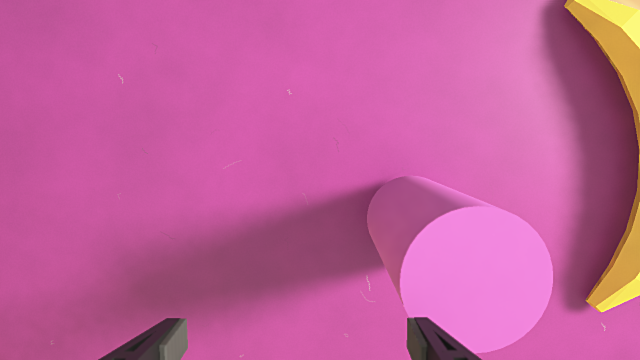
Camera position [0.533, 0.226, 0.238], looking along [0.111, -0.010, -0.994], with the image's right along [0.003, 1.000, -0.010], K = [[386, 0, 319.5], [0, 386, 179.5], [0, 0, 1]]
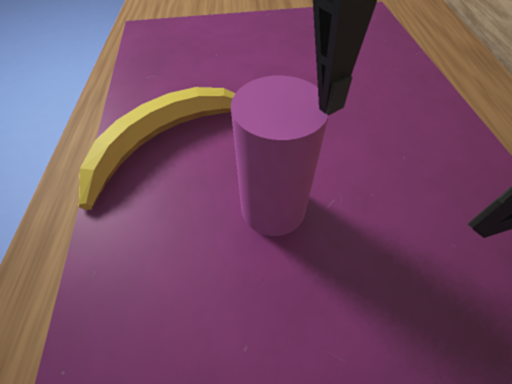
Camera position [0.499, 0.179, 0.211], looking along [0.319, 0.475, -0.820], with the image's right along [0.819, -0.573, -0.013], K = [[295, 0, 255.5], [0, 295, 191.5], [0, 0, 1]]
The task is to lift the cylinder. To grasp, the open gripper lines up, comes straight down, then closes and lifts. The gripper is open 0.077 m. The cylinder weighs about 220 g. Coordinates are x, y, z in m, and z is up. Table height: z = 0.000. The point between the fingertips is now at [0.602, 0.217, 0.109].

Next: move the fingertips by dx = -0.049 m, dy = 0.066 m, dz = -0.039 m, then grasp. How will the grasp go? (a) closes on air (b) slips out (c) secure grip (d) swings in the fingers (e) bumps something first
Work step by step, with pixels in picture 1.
Open fingertips: [364, 182] and [541, 181]
Their height above the table: 0.070 m
Way in: clear.
The fingers overlap it by 0.036 m from their tips.
They meet a corner or a slope.
That's too steep for friction to hold.
Answer: b

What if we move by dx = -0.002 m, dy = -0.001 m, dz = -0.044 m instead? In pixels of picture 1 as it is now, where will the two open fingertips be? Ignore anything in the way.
[218, 281] and [383, 281]

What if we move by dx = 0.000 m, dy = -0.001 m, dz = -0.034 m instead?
[212, 294] and [388, 293]

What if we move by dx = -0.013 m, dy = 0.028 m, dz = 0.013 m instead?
[260, 314] and [506, 313]

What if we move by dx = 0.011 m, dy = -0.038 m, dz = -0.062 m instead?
[156, 291] and [306, 291]
